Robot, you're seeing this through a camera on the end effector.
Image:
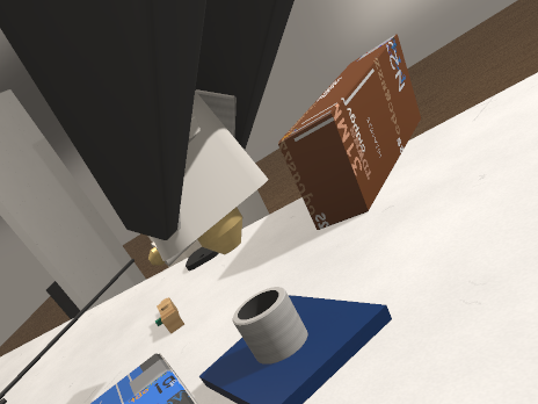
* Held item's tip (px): [232, 248]
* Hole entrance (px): [257, 304]
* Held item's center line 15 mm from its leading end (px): [202, 200]
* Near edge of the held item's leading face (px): [233, 249]
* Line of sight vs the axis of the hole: 68°
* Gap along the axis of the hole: 17.9 mm
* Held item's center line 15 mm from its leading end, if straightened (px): [204, 199]
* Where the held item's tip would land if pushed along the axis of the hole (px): [261, 299]
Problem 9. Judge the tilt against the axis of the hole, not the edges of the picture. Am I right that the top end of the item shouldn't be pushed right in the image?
No
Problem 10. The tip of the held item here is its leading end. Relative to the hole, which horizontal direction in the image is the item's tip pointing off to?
Right
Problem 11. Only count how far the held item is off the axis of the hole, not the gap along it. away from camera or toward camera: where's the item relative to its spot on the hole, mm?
away from camera, 2.0 mm
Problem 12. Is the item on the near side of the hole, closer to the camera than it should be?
No
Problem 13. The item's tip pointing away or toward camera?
toward
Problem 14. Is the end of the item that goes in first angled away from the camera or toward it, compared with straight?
toward
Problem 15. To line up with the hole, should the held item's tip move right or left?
Left
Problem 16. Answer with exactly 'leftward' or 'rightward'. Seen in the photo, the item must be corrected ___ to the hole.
leftward
